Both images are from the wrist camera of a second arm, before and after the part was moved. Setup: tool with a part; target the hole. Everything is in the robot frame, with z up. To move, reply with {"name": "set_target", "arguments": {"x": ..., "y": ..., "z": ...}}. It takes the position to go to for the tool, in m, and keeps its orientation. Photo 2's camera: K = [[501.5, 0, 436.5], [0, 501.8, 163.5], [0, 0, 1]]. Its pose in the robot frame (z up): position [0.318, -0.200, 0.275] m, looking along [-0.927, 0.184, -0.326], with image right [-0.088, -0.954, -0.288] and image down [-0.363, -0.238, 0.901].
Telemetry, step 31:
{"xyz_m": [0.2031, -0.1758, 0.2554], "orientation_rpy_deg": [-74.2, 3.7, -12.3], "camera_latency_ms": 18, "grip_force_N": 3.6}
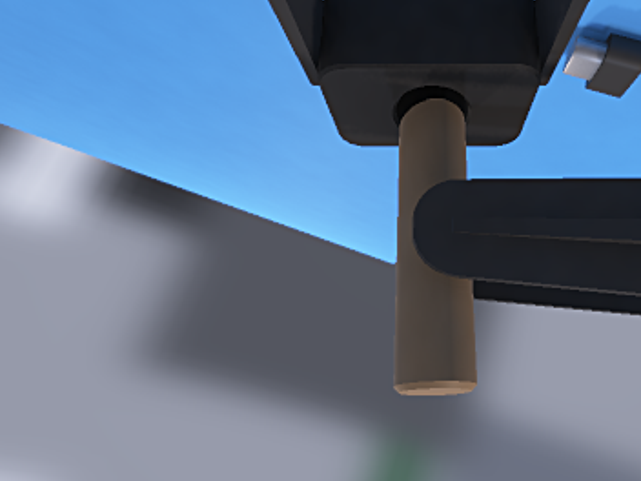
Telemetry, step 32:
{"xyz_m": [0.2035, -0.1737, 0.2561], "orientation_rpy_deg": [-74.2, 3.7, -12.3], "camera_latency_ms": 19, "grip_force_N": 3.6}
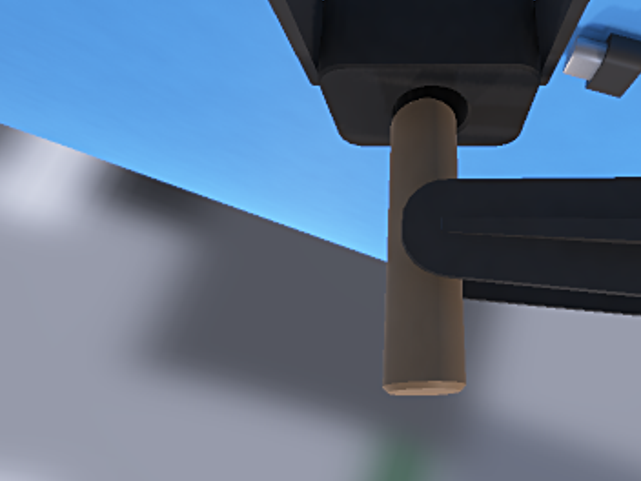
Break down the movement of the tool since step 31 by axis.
[0.0004, 0.0021, 0.0007]

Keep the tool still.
{"name": "set_target", "arguments": {"x": 0.2035, "y": -0.1737, "z": 0.2561}}

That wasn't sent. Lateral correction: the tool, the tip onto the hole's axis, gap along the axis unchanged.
{"name": "set_target", "arguments": {"x": 0.2032, "y": -0.1760, "z": 0.2554}}
